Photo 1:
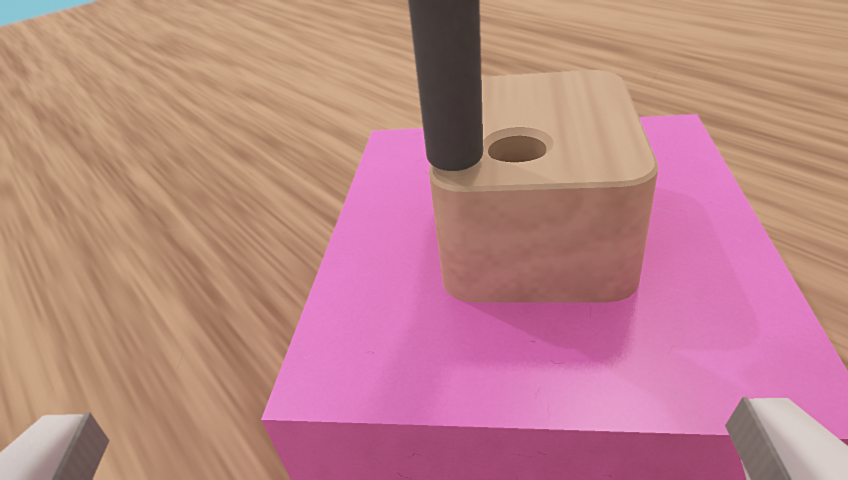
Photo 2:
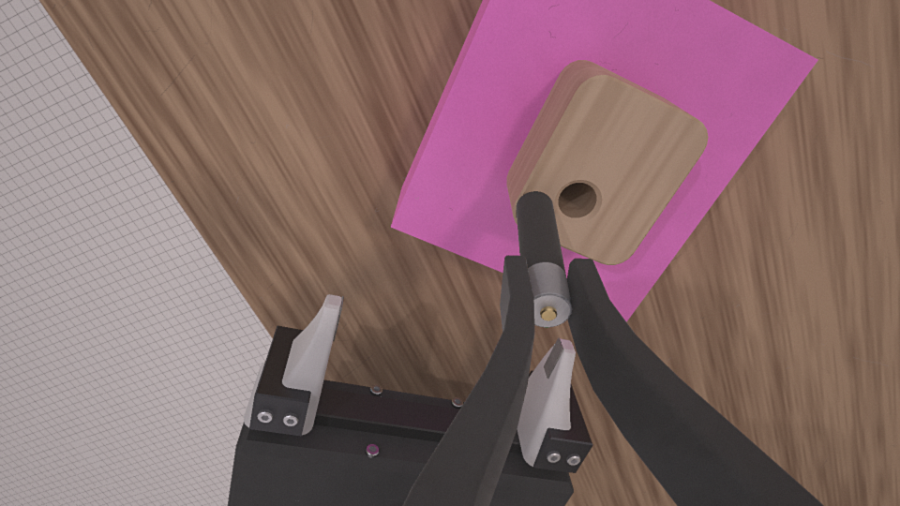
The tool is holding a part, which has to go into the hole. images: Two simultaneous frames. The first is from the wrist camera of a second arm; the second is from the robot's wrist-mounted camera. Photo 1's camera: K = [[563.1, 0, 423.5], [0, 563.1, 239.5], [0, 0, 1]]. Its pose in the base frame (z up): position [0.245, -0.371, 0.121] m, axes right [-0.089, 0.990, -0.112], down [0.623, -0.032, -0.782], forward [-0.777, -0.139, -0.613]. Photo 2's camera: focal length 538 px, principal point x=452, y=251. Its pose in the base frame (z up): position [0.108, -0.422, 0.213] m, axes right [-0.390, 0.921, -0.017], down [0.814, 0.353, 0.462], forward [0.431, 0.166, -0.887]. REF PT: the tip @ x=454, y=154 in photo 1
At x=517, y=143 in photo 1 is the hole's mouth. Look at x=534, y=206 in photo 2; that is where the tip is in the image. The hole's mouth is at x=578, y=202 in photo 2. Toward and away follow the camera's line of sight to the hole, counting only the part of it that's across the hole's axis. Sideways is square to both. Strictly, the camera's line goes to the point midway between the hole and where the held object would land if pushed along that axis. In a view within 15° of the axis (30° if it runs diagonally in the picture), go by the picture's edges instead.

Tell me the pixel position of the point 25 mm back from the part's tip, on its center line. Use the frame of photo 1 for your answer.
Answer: x=445, y=24
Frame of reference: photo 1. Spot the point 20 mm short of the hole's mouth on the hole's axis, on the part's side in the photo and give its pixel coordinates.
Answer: x=515, y=38
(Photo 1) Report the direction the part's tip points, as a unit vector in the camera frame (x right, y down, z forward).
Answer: [0.10, 0.67, 0.73]
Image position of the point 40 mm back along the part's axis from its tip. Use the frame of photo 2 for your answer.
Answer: x=546, y=299
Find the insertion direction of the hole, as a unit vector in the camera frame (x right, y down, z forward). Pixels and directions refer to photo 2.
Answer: [0.02, -0.46, 0.89]
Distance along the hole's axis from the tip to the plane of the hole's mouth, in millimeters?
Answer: 1.7 mm
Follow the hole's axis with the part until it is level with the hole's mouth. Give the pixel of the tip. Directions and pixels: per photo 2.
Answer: x=533, y=204
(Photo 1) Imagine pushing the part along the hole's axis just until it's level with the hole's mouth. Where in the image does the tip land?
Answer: x=455, y=162
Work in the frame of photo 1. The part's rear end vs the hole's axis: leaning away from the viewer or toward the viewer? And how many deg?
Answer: toward, 9°
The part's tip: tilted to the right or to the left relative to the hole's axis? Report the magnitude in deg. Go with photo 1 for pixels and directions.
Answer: left, 1°
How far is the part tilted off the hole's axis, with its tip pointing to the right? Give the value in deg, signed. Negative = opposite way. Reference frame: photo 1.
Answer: -1
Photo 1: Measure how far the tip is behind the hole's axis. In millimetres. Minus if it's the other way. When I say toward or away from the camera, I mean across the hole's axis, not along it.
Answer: -5.3
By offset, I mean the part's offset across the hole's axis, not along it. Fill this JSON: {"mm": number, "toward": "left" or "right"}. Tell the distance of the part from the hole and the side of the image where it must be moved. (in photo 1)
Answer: {"mm": 11.7, "toward": "right"}
